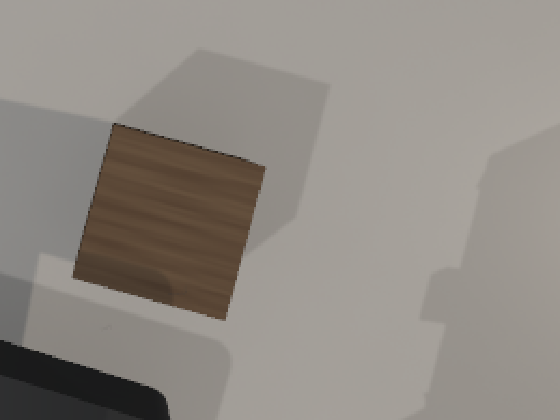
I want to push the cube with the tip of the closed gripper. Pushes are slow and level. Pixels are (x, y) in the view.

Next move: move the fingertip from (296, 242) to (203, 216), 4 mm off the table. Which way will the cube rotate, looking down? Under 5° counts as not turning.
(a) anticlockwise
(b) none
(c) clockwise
b
